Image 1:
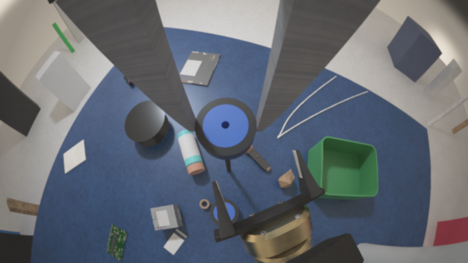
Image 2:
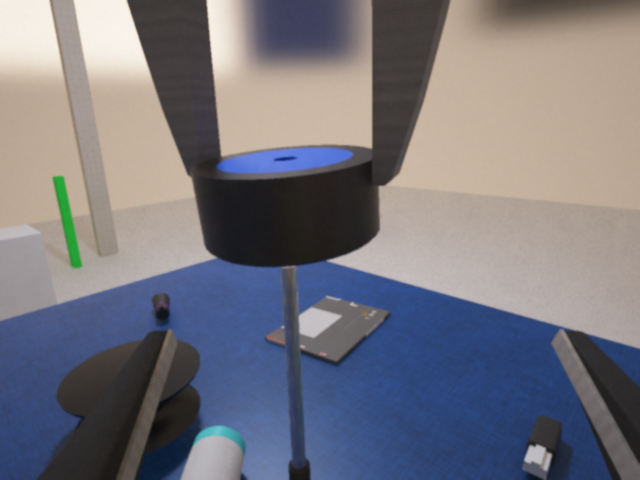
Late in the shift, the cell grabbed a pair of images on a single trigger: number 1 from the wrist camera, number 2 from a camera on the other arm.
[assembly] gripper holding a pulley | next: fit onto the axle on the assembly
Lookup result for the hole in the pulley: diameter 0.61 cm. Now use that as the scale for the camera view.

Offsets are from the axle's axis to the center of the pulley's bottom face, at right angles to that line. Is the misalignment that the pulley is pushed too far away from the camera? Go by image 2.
No

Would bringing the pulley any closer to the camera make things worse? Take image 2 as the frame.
Yes

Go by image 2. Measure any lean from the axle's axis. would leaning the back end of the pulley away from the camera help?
yes

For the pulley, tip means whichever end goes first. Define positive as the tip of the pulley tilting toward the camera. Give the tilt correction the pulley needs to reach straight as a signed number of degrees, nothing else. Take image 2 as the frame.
4

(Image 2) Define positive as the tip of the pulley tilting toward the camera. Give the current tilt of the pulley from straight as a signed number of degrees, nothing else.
-4

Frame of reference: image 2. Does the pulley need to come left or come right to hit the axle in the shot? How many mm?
Left, 1.8 mm

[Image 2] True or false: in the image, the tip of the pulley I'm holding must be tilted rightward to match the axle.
False

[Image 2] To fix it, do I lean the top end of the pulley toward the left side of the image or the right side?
Right side

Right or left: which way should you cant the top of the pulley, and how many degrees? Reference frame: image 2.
Right, 3 degrees
